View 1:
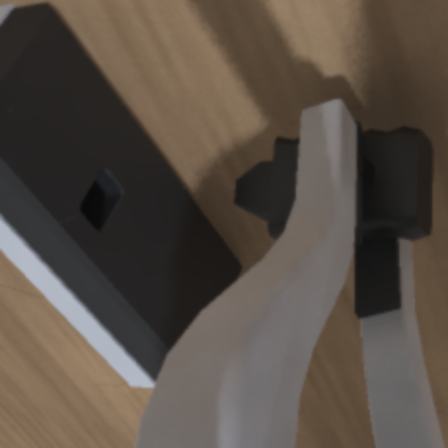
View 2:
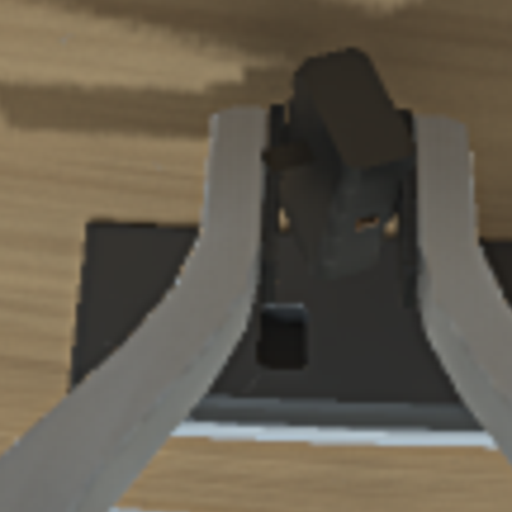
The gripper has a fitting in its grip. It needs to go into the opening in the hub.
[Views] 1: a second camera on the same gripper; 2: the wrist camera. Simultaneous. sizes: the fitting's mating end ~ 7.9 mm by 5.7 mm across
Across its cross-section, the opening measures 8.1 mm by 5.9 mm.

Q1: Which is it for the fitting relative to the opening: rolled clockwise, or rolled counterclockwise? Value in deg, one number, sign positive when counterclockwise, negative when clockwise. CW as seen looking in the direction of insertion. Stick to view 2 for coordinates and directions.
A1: 24
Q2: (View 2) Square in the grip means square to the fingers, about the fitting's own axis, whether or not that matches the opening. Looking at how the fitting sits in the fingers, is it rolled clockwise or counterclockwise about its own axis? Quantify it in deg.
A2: 24° counterclockwise
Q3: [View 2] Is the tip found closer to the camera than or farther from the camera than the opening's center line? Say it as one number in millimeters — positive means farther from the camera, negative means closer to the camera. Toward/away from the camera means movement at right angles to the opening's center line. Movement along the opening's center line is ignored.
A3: 3
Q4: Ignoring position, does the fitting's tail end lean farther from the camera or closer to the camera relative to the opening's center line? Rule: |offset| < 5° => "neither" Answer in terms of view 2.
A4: Farther
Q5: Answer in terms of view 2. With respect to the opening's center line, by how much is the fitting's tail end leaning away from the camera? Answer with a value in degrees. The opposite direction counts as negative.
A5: 6
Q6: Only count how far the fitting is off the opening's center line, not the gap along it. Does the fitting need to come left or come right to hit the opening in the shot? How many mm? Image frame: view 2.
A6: Left, 3 mm
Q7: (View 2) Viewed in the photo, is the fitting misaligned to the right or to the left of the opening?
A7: Right
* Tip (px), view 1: [239, 193]
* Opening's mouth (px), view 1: [102, 200]
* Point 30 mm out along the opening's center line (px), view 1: [268, 191]
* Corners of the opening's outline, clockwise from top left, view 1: [104, 166], [124, 192], [100, 233], [79, 208]
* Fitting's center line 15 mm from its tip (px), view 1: [336, 187]
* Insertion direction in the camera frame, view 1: [-0.87, 0.10, 0.49]
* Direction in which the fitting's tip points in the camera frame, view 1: [-0.93, 0.10, 0.36]
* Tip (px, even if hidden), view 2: [314, 248]
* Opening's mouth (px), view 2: [283, 336]
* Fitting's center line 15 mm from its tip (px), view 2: [335, 177]
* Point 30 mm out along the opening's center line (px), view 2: [288, 240]
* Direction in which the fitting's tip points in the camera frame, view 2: [-0.14, 0.63, 0.77]
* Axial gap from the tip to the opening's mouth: 22 mm
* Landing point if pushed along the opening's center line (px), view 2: [307, 319]
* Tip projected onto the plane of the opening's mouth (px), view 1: [119, 199]
